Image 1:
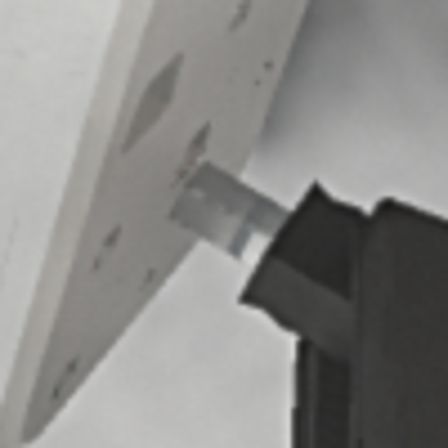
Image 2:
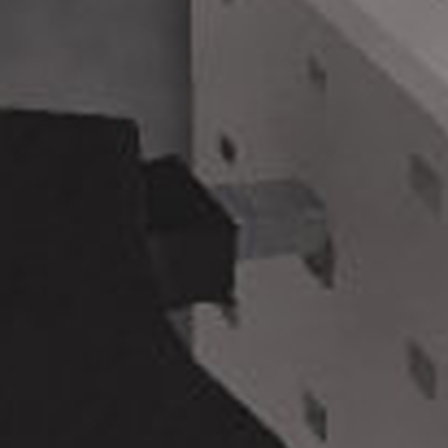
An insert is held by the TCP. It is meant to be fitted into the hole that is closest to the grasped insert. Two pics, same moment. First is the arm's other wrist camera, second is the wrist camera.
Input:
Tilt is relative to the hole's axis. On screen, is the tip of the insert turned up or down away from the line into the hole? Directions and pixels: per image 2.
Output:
down

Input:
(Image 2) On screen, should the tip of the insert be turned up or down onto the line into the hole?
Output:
up

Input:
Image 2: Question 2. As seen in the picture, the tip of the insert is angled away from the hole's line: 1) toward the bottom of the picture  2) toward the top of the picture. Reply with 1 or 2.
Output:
1

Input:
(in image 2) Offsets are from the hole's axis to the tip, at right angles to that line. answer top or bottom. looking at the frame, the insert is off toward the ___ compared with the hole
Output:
top

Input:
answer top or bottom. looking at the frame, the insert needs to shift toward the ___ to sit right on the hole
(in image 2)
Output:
bottom

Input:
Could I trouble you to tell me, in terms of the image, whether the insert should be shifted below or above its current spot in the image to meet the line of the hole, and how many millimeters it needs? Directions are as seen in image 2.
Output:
Below, 2.6 mm

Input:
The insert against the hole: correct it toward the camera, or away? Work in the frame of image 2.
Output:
away

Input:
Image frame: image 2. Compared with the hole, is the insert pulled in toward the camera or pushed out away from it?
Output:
Pulled in

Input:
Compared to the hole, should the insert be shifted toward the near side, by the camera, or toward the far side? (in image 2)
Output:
Toward the far side, 2.3 mm.
